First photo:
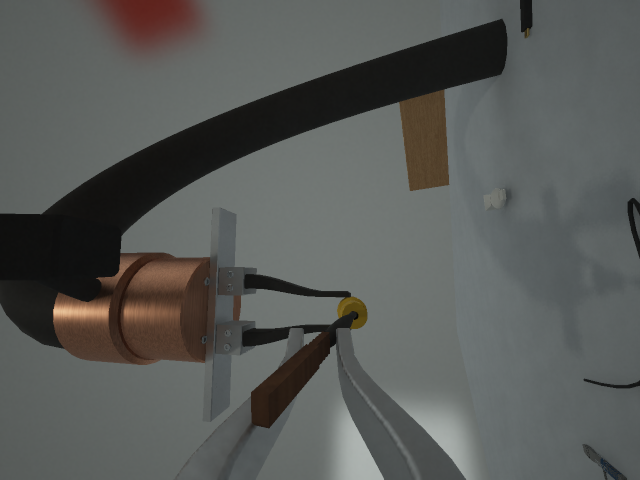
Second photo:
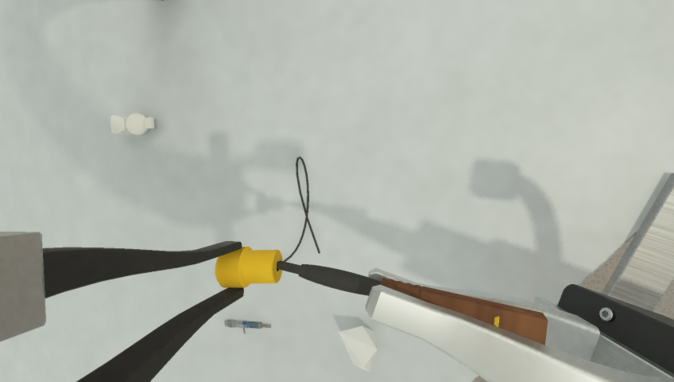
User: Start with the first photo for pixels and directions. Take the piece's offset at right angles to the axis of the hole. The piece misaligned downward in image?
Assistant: No
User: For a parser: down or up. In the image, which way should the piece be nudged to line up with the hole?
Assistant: down
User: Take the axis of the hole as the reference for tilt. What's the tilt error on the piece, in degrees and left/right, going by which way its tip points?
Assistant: 18° right
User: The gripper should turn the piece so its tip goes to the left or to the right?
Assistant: So the tip goes to the left.
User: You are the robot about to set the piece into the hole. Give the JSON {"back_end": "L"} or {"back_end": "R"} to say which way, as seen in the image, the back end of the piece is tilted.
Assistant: {"back_end": "L"}
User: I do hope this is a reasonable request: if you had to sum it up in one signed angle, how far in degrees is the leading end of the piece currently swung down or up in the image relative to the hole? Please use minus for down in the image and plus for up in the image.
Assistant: +7°
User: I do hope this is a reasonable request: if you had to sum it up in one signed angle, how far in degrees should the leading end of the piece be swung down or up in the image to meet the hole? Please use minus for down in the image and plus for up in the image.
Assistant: -7°
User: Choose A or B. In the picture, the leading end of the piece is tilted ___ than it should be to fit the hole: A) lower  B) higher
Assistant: B
